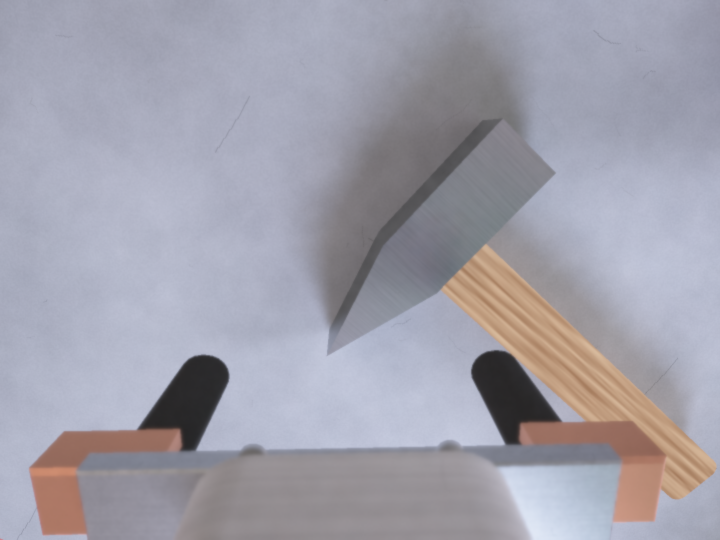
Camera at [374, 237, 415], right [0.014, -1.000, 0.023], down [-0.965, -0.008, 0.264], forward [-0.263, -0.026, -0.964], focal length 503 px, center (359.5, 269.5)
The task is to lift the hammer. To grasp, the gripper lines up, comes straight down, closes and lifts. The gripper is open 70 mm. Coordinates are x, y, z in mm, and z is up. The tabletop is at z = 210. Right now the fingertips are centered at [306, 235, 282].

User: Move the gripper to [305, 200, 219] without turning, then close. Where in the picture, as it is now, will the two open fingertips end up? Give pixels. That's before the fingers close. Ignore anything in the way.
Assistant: [350, 307] and [518, 304]

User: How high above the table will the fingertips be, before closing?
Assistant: 9 mm

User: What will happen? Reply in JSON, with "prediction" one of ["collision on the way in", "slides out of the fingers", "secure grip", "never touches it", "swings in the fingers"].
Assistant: {"prediction": "collision on the way in"}
